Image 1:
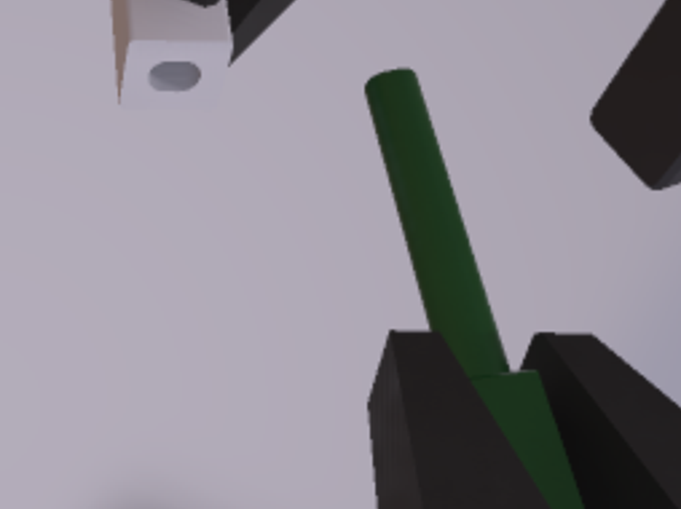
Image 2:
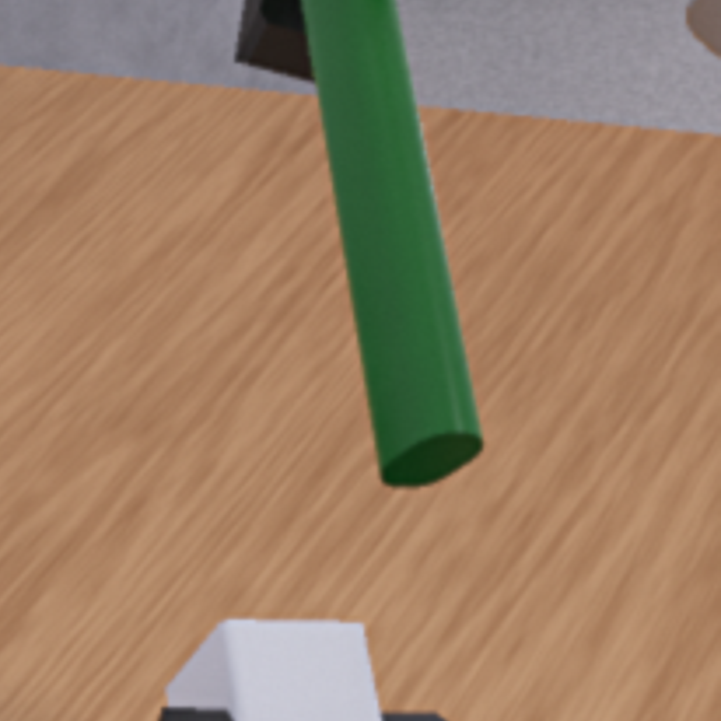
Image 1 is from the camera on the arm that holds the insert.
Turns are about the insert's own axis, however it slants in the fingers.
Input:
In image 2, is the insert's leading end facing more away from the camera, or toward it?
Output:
toward
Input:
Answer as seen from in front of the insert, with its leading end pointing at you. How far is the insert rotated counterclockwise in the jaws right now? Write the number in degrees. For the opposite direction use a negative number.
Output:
-17
